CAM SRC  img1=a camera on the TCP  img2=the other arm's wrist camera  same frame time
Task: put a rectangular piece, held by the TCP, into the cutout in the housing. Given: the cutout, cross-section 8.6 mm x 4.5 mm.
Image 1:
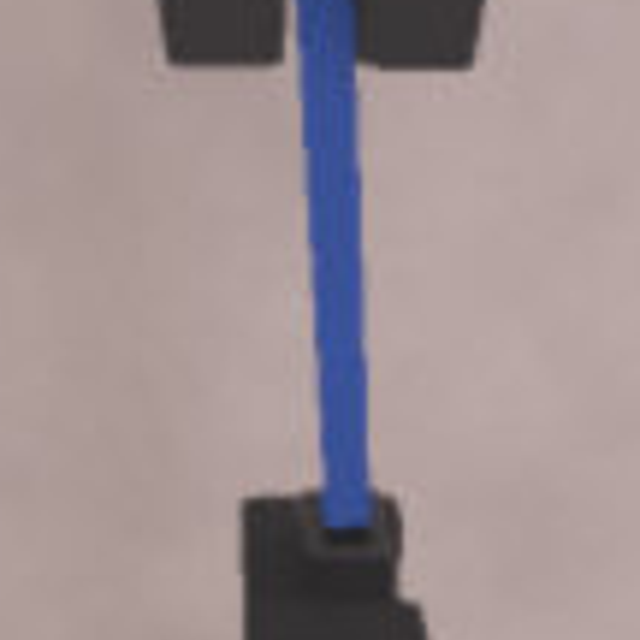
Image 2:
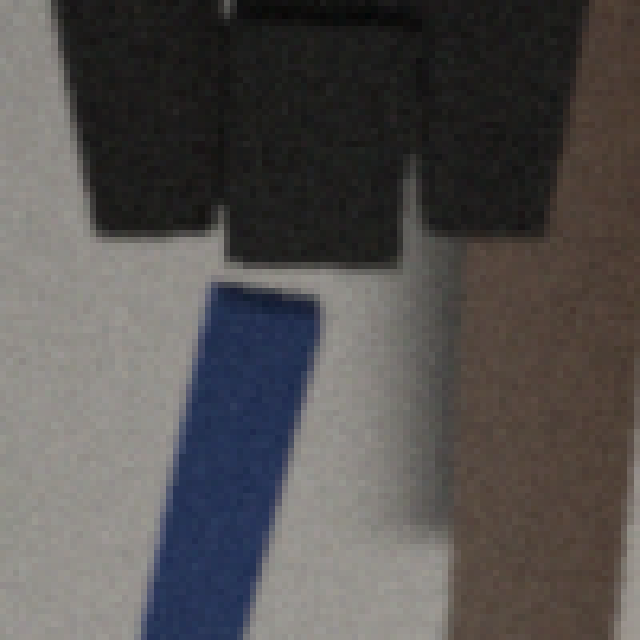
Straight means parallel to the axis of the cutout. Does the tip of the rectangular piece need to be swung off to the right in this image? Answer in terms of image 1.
No.
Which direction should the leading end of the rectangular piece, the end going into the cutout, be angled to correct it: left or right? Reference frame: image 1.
left
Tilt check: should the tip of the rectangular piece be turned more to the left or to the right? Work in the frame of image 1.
left
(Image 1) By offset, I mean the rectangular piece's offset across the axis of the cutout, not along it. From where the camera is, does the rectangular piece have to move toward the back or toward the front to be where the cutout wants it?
back
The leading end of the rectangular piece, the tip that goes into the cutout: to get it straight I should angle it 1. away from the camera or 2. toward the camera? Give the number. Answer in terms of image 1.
2
